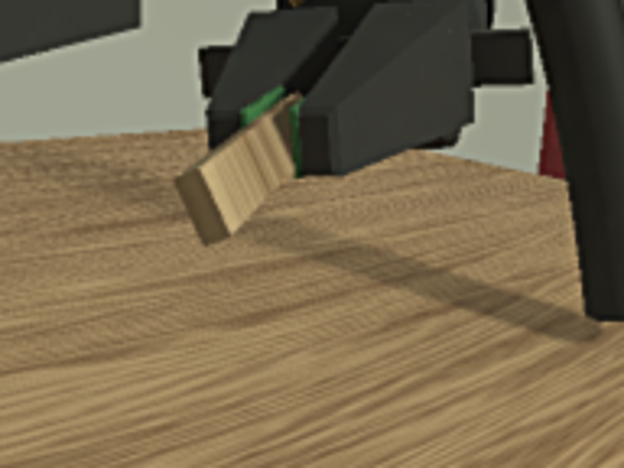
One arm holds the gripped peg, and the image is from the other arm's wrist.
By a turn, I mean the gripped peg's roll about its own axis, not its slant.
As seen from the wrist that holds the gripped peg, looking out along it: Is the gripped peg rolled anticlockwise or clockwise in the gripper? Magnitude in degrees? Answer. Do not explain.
Clockwise, 20 degrees

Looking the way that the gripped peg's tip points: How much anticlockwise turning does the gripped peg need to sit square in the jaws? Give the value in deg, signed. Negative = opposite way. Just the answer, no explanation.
20

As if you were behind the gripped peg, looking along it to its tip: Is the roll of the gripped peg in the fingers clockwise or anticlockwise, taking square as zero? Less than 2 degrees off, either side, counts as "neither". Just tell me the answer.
Clockwise
